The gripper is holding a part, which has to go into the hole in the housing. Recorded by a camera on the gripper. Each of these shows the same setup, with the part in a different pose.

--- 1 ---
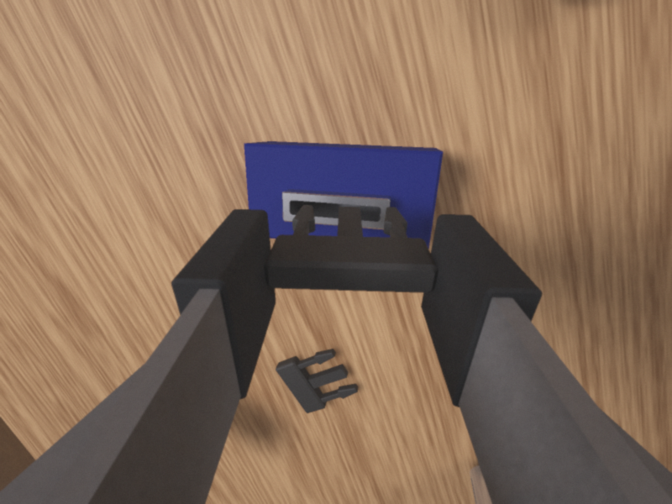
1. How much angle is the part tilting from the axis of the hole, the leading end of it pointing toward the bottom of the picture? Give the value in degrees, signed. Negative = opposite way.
-7.8

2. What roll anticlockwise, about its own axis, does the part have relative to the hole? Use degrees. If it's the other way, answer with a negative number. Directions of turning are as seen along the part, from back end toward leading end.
0.0

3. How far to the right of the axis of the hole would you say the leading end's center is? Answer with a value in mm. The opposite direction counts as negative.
8.0

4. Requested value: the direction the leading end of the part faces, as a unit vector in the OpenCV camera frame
[0.03, -0.48, 0.88]

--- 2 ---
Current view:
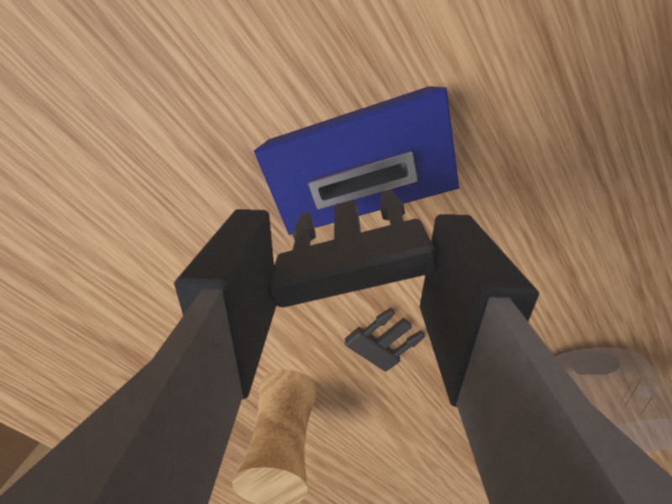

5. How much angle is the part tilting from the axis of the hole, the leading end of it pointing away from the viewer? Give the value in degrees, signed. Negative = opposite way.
-3.4

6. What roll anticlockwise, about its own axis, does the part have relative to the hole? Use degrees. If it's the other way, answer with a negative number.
-0.6

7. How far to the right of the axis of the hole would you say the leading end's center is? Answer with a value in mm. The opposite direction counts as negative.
-6.1

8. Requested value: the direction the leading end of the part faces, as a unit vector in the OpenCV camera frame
[0.00, -0.53, 0.85]

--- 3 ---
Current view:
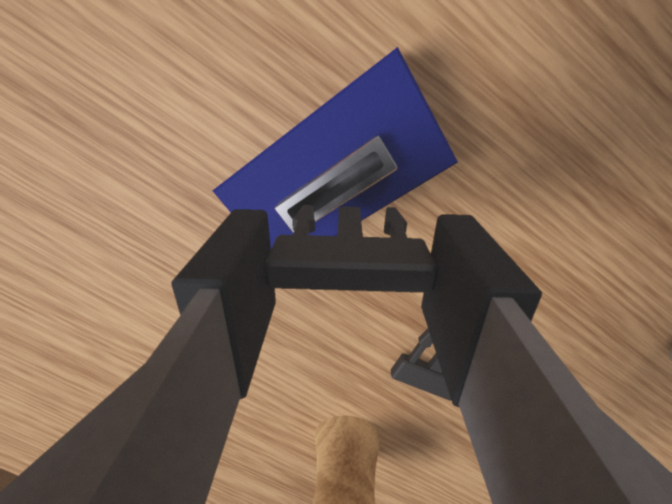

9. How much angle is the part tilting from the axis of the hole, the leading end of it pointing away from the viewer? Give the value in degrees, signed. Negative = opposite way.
-2.5

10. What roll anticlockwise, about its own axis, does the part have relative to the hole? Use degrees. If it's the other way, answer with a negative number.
-35.6

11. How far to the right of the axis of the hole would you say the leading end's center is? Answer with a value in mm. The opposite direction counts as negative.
6.7

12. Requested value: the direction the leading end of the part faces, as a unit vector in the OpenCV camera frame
[0.03, -0.48, 0.88]

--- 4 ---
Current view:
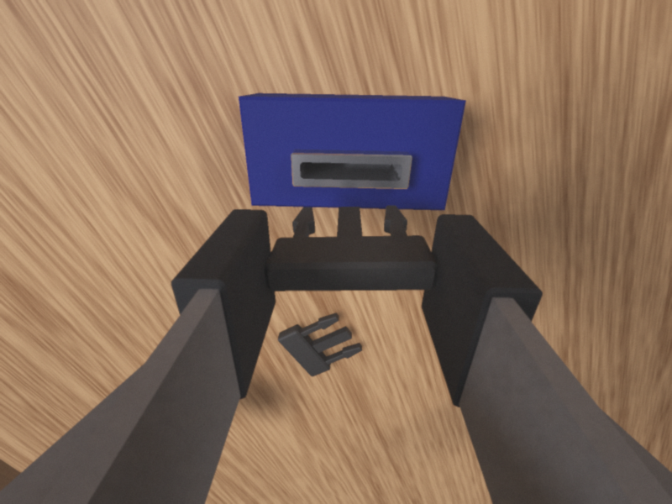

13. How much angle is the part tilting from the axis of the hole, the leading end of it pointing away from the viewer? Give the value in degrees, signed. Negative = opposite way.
0.0

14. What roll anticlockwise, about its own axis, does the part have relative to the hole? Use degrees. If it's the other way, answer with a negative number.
2.6

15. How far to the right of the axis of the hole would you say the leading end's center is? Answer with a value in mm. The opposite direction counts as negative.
-0.9

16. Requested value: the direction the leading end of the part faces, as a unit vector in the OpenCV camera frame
[0.03, -0.48, 0.88]

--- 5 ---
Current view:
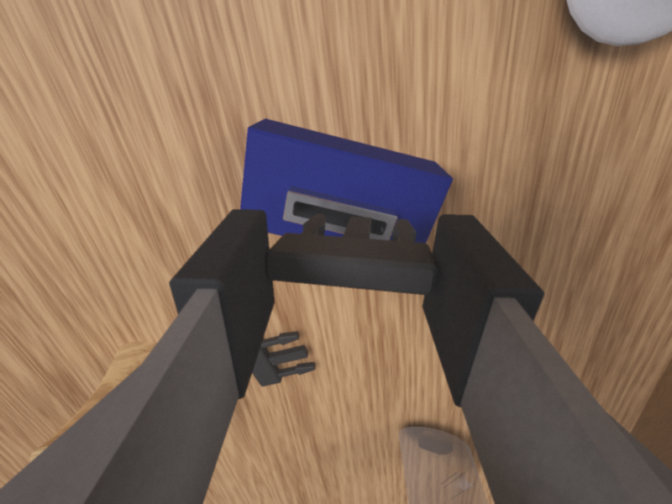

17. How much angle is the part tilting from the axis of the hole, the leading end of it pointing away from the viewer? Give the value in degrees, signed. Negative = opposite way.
7.0

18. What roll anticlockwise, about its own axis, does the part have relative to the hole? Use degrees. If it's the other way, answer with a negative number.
12.5

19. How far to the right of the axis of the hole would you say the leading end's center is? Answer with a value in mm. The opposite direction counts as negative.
7.1

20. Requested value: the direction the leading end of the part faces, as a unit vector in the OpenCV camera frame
[0.15, -0.37, 0.92]

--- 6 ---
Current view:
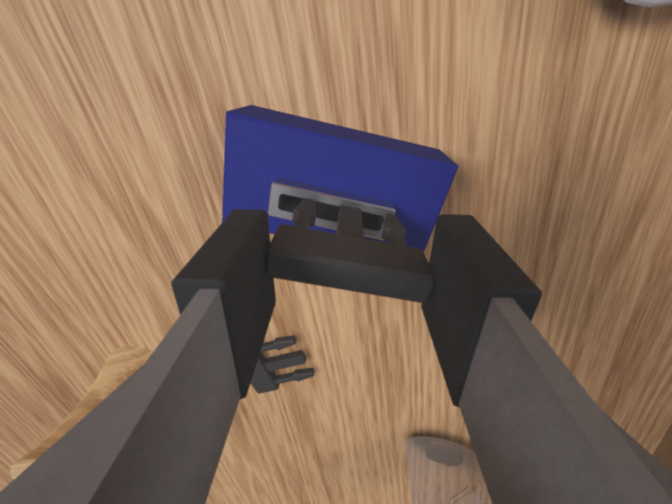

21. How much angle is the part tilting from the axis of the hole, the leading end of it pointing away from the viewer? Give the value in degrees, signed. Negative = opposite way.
0.2

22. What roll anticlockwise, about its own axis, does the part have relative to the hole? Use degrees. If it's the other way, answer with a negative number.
1.6

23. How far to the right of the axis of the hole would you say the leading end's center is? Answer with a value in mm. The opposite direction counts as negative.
5.8

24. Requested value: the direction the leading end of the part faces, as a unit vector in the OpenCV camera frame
[0.03, -0.48, 0.88]
